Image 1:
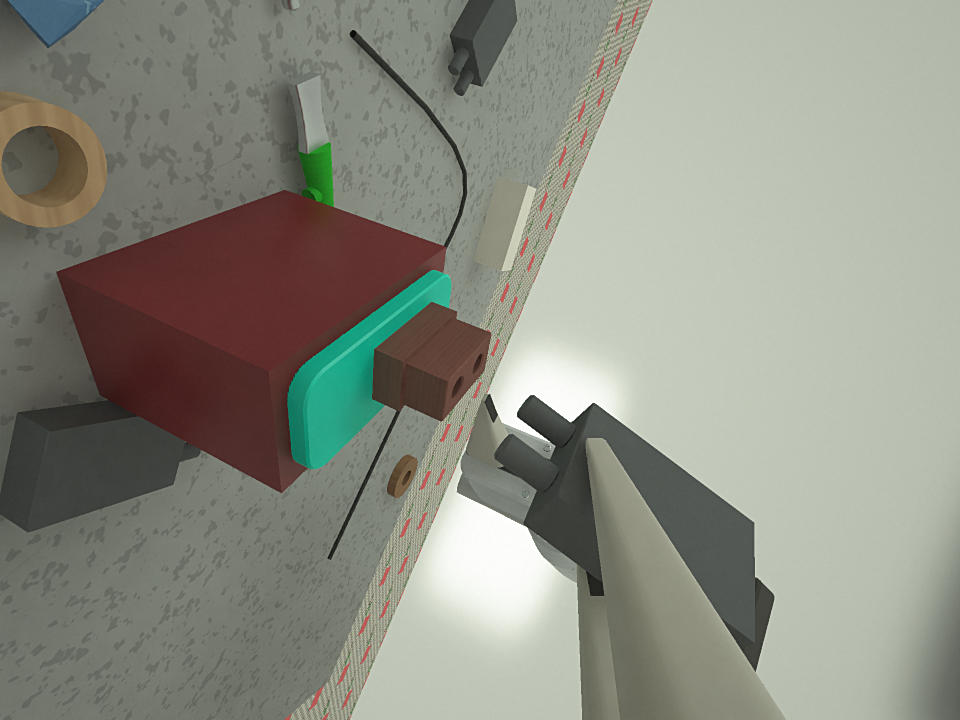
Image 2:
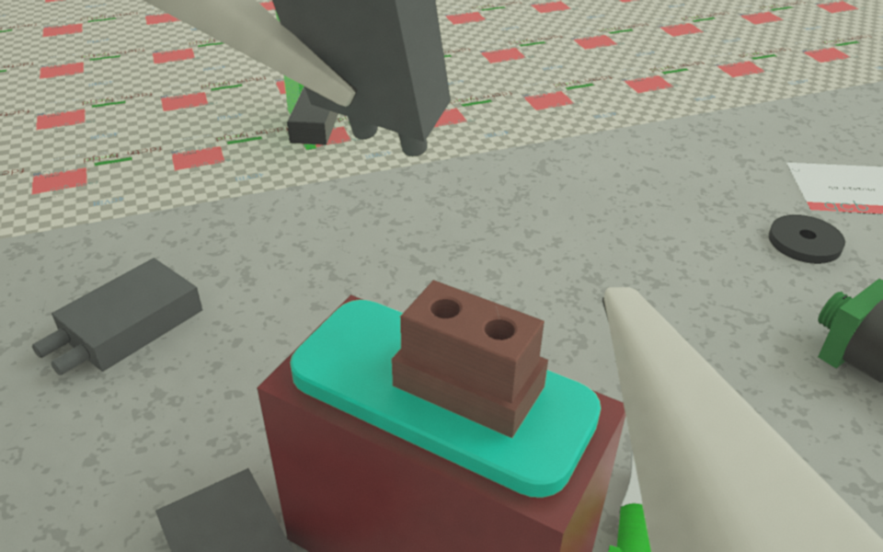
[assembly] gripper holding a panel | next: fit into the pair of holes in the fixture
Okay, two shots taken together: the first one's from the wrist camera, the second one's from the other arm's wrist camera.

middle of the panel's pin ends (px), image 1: (513, 423)
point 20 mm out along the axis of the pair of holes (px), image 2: (475, 259)
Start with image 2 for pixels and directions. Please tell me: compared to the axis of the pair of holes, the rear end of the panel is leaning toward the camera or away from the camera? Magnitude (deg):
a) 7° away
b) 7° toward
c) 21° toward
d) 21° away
c
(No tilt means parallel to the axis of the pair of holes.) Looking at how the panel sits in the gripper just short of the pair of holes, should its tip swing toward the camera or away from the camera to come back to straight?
Its tip should swing 21° toward the camera.
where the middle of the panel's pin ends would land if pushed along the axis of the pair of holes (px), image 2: (392, 224)
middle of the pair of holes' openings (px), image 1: (468, 375)
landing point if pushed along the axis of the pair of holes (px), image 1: (413, 380)
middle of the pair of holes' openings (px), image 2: (472, 317)
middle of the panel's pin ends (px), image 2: (389, 139)
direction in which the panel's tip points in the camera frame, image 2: [0.12, 0.49, 0.86]
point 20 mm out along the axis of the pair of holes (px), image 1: (518, 397)
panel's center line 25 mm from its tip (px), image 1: (590, 481)
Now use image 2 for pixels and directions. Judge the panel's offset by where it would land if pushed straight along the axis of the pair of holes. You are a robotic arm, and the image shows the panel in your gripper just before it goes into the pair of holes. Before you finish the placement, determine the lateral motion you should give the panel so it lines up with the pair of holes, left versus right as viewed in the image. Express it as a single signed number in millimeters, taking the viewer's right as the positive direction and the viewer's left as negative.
+23.3 mm
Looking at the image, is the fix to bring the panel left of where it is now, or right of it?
The fix is to bring it right.
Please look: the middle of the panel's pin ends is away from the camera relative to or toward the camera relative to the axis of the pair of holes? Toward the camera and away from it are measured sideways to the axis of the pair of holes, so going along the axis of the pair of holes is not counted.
away
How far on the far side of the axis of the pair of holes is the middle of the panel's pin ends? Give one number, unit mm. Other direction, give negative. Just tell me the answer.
43.7
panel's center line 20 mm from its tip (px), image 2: (377, 91)
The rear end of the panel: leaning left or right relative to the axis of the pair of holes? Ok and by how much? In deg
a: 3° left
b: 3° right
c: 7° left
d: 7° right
c
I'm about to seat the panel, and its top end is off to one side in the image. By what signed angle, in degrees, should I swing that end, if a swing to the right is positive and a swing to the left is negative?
7°
